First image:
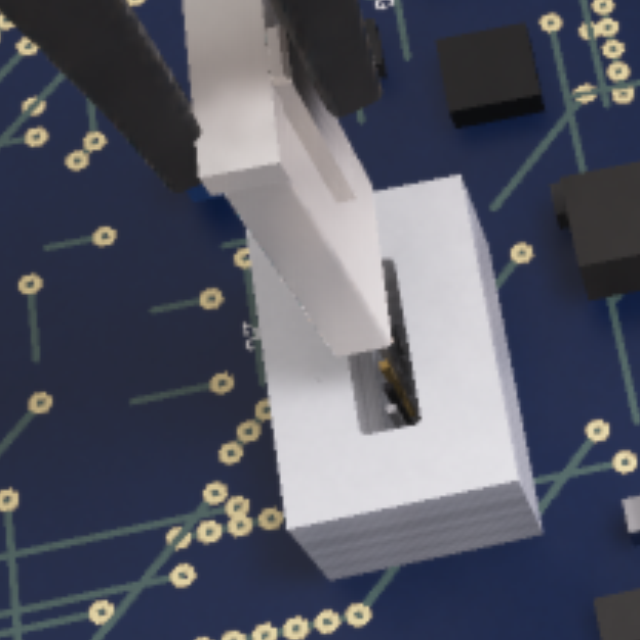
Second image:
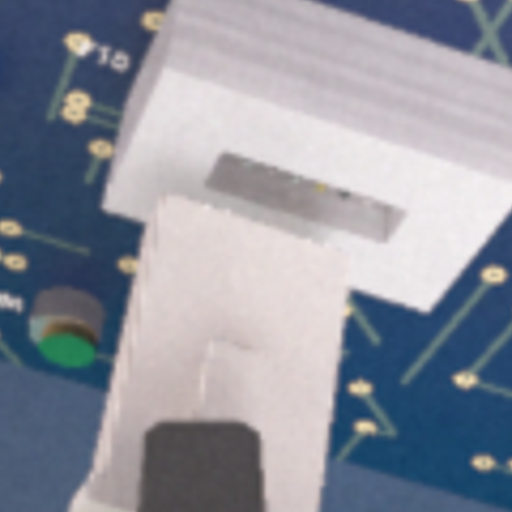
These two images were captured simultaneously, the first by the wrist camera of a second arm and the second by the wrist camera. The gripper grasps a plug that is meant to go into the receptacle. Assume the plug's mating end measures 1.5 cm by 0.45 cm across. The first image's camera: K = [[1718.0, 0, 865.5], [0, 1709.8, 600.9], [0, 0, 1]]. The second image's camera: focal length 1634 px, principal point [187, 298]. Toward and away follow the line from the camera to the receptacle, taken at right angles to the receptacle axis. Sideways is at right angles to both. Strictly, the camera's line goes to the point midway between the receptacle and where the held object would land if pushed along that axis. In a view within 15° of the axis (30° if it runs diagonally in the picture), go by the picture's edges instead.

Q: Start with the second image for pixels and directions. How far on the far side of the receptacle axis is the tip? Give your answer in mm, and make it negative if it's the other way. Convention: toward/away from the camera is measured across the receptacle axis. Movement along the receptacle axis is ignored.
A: -1.1
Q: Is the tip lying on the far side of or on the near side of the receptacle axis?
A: Near side
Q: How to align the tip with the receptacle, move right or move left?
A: Right
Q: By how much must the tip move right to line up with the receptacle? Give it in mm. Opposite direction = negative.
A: +3.7
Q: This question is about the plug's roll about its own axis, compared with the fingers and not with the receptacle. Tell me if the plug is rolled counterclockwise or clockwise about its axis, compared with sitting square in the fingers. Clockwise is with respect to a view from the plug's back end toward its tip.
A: Clockwise
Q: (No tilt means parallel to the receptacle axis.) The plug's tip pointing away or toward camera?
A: toward
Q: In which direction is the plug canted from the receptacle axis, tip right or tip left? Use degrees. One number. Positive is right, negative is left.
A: 0
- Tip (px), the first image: [353, 269]
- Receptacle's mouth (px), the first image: [377, 344]
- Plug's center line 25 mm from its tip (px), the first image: [233, 68]
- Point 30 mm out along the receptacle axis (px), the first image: [251, 118]
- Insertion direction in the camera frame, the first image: [0.00, 0.34, 0.94]
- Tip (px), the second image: [250, 236]
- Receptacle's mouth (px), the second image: [306, 198]
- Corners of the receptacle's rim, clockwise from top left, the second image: [221, 149], [410, 211], [385, 245], [202, 186]
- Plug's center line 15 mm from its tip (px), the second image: [219, 408]
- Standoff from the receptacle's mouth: 5.2 mm
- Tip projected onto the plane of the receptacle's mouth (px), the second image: [259, 182]
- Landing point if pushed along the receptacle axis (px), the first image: [371, 302]
